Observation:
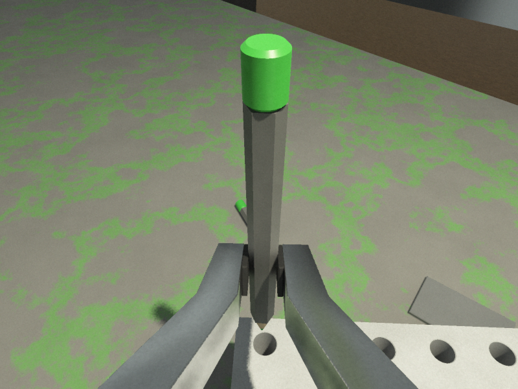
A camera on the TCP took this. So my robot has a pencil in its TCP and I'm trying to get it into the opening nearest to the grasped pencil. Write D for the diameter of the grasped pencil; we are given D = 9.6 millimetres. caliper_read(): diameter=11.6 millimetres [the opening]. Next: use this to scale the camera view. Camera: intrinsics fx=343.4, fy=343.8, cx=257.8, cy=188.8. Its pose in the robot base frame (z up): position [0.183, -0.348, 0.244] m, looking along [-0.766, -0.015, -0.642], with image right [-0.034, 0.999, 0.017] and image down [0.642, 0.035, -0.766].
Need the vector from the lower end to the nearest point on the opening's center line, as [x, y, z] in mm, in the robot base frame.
[-4.9, 1.9, 0.0]
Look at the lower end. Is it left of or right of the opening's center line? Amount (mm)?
1.7 mm left
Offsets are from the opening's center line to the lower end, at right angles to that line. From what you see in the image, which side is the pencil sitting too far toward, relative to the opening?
The left
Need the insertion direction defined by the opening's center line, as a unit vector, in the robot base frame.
[0.00, 0.00, -1.00]
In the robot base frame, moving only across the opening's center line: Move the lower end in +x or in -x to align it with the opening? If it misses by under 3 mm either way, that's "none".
-x
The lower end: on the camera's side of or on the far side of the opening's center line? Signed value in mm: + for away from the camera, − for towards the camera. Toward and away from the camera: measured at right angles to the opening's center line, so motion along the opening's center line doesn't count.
-4.9
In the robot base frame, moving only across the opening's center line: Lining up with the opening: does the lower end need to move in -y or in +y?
+y
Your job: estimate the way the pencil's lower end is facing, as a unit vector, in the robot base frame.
[-0.09, 0.01, -1.00]
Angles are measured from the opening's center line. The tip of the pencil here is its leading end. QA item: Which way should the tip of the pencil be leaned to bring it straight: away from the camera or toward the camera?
The tip should be leaned 5° toward the camera.
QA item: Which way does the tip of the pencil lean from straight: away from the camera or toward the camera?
The tip leans 5° away from the camera.
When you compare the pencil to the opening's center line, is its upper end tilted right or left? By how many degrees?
1° left
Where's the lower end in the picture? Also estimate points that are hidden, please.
(261, 329)
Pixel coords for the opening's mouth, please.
(264, 343)
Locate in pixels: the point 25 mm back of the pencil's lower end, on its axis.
(262, 302)
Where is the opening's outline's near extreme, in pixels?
(264, 355)
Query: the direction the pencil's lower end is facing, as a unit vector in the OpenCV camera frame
[0.00, 0.71, 0.71]
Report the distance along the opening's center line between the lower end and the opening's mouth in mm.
22.8 mm
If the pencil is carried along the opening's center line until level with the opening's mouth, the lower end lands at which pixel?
(260, 353)
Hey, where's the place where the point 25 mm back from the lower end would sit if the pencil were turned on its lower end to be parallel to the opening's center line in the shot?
(263, 297)
